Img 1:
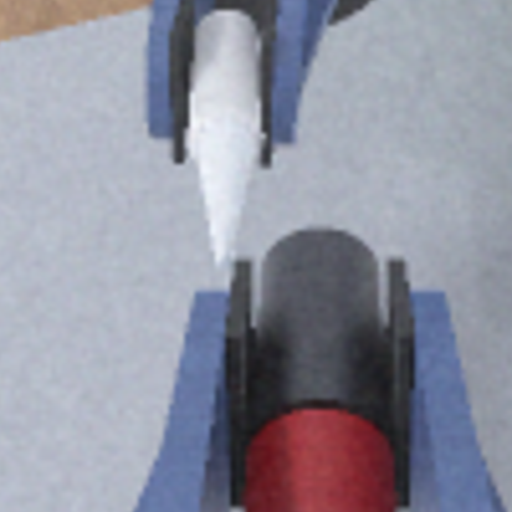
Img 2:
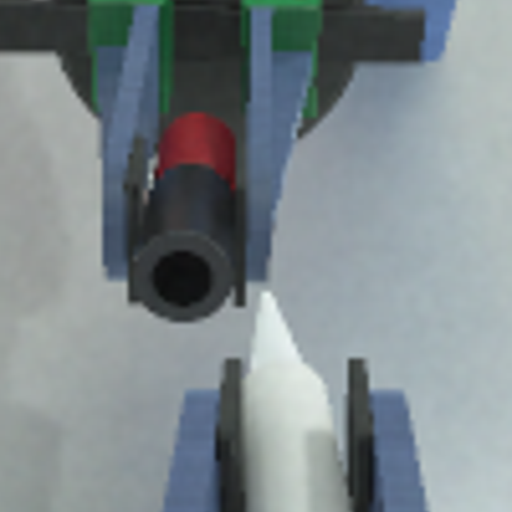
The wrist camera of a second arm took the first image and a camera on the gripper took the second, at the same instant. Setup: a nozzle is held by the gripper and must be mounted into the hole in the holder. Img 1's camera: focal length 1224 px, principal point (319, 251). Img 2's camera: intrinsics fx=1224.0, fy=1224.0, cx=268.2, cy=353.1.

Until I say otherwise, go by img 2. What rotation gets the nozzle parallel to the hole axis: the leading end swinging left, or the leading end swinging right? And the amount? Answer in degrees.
3° right
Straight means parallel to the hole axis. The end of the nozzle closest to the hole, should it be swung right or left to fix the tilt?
It should be swung right.
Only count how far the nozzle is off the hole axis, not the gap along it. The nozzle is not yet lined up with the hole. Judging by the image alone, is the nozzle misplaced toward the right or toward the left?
Toward the right
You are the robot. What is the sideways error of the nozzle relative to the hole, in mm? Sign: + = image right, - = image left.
+13 mm
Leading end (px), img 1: (222, 264)
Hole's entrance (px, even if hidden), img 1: (319, 276)
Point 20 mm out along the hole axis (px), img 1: (319, 196)
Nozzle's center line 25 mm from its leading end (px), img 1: (224, 170)
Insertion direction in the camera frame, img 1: [0.00, 0.57, -0.82]
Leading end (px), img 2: (265, 295)
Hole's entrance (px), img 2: (182, 278)
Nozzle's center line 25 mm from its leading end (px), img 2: (277, 370)
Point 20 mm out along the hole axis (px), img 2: (175, 333)
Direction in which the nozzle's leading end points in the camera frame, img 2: [-0.07, -0.45, 0.89]
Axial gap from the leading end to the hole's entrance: 4 mm
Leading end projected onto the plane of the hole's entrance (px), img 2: (265, 285)
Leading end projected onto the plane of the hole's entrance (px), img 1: (220, 281)
